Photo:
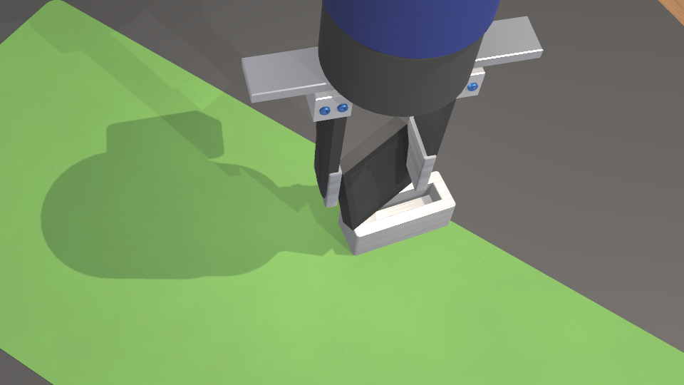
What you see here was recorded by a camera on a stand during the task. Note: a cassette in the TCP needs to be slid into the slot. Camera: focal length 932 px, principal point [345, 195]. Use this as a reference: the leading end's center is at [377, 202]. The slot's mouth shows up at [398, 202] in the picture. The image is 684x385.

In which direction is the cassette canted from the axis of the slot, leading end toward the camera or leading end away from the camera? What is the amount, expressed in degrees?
toward, 1°
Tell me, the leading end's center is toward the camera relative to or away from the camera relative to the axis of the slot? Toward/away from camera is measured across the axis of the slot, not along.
toward
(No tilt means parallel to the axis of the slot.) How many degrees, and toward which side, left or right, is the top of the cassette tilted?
11 degrees, left
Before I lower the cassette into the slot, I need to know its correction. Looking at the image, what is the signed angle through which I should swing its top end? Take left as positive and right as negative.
-11°
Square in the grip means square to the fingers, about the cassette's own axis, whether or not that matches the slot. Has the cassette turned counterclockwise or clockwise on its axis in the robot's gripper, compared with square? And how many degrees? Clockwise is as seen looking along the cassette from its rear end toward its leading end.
counterclockwise, 27°
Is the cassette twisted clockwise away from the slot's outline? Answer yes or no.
No
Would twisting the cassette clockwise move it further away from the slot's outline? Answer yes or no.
No
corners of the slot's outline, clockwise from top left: [355, 206], [432, 182], [441, 199], [363, 224]
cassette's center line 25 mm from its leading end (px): [374, 175]
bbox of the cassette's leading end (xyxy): [342, 174, 411, 231]
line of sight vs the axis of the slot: 32°
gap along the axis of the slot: 9.7 mm
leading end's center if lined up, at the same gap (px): [401, 193]
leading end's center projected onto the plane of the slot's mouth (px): [375, 211]
